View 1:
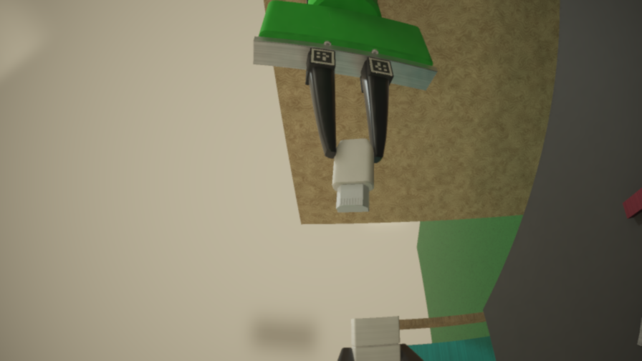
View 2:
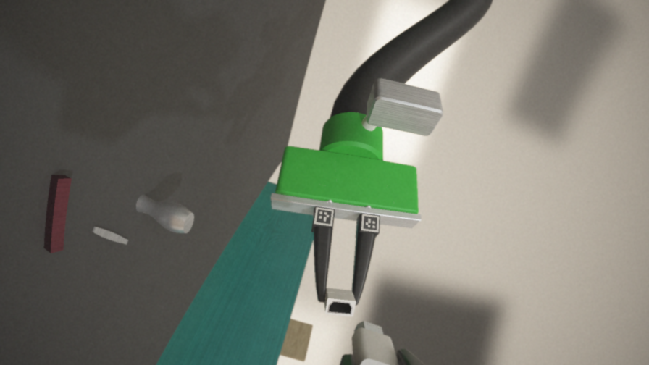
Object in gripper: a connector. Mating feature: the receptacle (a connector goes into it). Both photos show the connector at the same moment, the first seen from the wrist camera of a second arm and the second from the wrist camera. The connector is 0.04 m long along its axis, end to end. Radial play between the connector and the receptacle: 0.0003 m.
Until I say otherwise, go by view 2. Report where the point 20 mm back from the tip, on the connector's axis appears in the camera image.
[372, 346]
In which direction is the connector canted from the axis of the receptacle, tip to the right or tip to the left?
right
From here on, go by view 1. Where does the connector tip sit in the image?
[352, 209]
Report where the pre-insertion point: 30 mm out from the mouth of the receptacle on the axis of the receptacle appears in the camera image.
[371, 258]
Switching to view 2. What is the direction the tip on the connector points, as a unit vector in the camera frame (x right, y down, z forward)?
[0.05, 0.00, 1.00]
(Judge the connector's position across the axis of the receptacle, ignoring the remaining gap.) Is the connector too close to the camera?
Yes.
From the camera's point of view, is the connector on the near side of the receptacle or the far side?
The near side.
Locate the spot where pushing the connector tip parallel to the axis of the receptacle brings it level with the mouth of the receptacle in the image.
[356, 296]
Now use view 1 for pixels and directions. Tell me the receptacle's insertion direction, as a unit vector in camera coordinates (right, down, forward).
[0.00, 0.88, -0.48]
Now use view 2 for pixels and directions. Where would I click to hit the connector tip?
[369, 329]
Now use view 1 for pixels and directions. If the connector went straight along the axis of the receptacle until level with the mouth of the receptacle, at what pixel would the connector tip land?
[356, 318]
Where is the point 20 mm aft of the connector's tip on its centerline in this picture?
[353, 174]
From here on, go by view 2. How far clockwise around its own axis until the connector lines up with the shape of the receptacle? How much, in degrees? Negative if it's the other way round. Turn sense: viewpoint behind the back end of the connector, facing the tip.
-15
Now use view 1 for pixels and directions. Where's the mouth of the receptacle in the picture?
[374, 317]
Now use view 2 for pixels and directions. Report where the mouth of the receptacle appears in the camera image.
[340, 307]
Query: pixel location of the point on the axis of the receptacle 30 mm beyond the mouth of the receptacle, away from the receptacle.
[344, 325]
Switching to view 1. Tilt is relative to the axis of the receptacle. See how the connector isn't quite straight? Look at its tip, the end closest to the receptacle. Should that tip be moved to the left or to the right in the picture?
Right
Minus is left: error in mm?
-8.4 mm
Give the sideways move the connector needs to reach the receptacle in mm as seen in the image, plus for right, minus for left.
+8.4 mm
